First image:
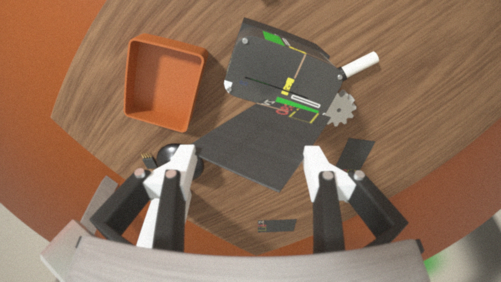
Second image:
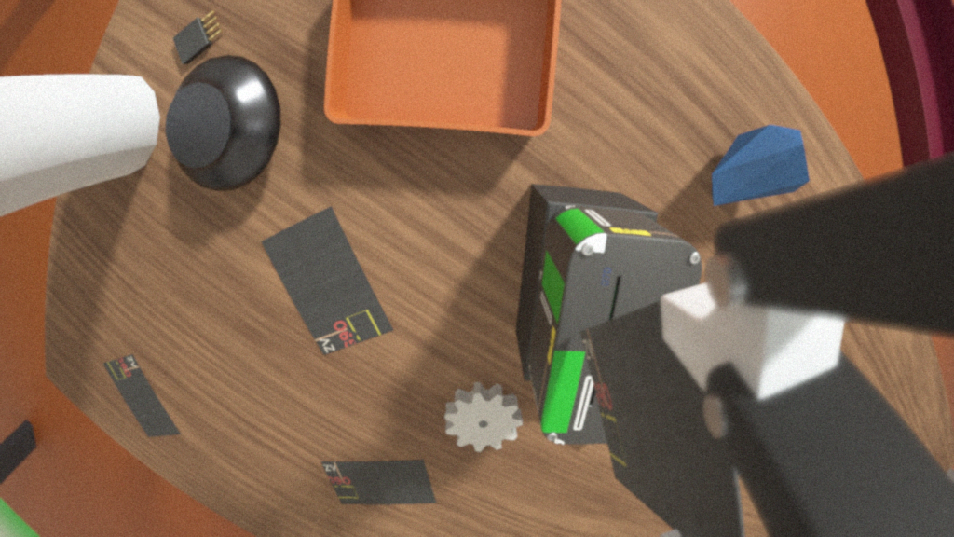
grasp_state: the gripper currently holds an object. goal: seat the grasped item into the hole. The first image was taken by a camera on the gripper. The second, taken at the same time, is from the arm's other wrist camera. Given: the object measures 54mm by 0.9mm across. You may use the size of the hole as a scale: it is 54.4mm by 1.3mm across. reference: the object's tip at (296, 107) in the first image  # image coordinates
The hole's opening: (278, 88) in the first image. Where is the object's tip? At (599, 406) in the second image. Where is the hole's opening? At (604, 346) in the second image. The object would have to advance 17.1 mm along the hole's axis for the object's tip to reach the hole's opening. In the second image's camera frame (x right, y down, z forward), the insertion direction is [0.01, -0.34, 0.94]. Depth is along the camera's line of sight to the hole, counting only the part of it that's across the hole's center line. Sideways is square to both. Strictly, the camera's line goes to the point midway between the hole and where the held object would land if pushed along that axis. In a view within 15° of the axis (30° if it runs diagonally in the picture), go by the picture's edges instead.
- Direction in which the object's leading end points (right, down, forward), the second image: [0.05, 0.22, 0.97]
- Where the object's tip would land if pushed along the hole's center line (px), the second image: (588, 378)
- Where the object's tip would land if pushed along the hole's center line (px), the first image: (292, 97)
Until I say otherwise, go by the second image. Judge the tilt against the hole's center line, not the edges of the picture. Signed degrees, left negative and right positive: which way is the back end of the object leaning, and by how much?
+13°
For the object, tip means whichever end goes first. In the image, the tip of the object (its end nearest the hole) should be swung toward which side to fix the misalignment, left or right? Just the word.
right
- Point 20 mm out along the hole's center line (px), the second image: (620, 377)
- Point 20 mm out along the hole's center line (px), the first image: (281, 99)
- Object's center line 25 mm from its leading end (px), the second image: (621, 414)
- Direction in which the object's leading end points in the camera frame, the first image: [0.54, -0.43, 0.72]
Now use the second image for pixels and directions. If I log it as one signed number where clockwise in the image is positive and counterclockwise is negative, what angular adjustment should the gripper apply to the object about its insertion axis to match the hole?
18°
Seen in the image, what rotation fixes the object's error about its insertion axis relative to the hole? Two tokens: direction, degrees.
clockwise 18
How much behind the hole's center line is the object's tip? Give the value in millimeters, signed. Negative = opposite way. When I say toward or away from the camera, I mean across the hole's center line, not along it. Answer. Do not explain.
+10.2
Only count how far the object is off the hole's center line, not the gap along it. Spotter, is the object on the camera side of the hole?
No
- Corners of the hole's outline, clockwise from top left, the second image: (616, 279), (620, 279), (592, 404), (589, 404)
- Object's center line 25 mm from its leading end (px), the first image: (282, 119)
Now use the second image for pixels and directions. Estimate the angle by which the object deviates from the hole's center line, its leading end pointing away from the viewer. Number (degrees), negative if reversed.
+30
